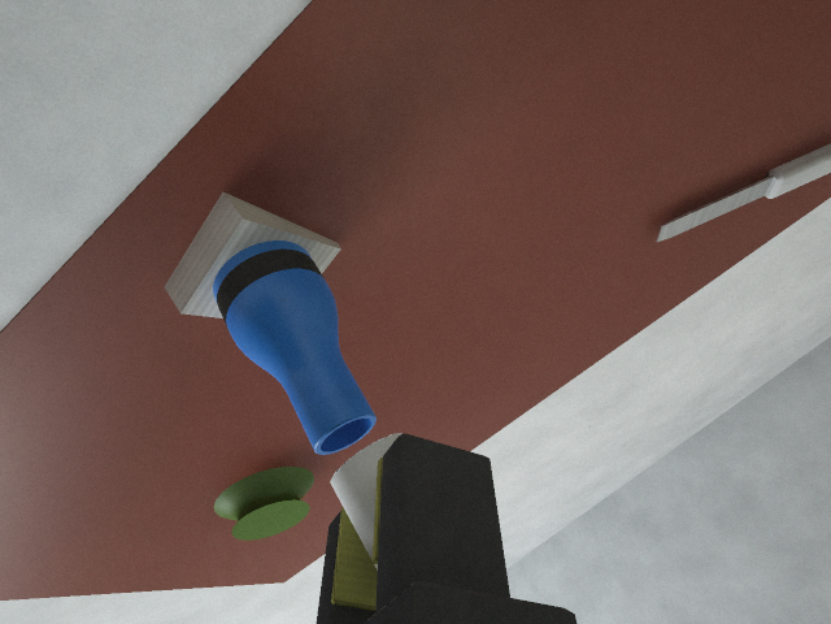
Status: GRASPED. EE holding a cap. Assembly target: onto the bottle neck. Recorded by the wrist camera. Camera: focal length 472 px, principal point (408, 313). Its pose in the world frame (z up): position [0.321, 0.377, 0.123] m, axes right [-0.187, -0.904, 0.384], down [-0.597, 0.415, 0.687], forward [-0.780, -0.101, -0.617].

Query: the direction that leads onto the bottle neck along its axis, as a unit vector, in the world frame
[0.15, 0.11, -0.98]
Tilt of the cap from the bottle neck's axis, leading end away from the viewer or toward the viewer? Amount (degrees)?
2.6° toward
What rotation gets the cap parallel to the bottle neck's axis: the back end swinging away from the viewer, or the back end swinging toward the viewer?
toward
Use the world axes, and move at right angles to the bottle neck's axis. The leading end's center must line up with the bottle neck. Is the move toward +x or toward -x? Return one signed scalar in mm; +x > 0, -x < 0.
-0.6
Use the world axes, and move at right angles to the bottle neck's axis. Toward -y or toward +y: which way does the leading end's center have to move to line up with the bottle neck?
+y
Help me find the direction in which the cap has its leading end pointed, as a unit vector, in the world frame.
[0.20, 0.15, -0.97]
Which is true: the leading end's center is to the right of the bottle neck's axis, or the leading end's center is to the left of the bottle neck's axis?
right
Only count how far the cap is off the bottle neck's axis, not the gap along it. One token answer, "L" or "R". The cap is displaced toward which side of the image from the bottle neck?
R
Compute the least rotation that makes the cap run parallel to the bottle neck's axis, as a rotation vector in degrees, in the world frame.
[-2, 3, 0]
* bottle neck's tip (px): (346, 435)
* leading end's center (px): (368, 458)
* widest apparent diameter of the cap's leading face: 88 px
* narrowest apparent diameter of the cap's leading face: 21 px
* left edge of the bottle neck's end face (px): (315, 453)
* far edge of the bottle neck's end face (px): (352, 445)
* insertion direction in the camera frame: [-0.50, -0.72, 0.48]
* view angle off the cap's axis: 76.2°
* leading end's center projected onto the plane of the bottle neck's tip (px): (353, 430)
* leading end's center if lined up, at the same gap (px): (361, 463)
